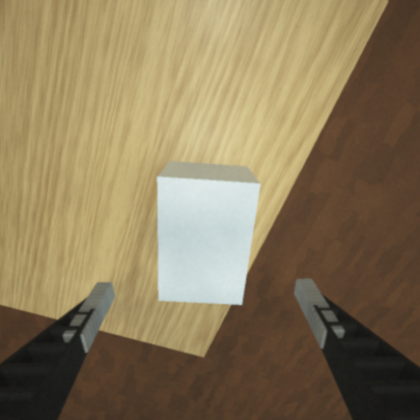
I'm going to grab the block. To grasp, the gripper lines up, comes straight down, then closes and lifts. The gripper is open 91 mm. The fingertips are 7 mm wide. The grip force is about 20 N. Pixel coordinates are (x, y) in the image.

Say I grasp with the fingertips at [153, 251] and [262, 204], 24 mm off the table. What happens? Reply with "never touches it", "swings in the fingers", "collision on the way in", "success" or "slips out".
success
